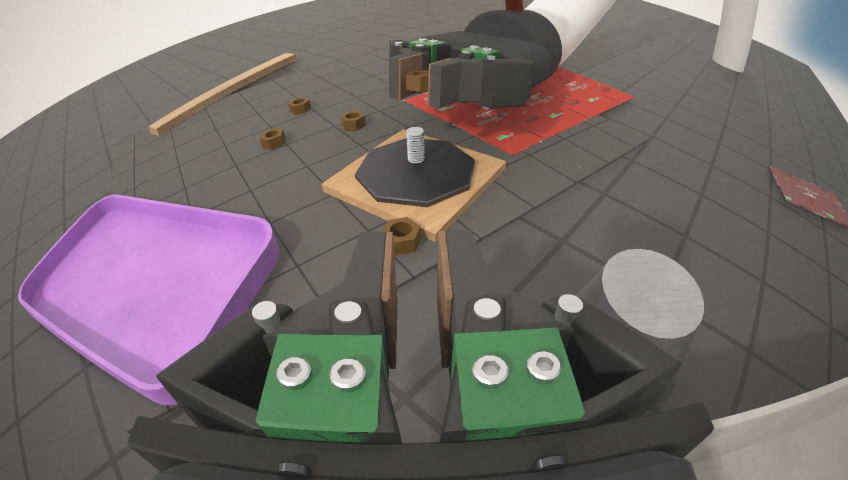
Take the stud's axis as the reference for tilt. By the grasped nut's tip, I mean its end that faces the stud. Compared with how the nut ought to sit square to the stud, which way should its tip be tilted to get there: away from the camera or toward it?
Away from the camera
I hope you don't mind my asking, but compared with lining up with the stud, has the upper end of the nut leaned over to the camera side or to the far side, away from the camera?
Far side
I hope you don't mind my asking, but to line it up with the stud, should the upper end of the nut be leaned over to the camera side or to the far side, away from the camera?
Camera side
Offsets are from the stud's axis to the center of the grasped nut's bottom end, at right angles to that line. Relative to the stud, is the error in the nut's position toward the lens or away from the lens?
Away from the lens
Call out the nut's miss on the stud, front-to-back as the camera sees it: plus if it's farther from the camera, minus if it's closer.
+7 mm
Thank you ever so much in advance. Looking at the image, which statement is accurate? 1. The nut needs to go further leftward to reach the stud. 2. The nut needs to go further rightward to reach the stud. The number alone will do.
1
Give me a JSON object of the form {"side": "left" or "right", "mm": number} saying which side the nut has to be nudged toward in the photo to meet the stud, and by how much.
{"side": "left", "mm": 5}
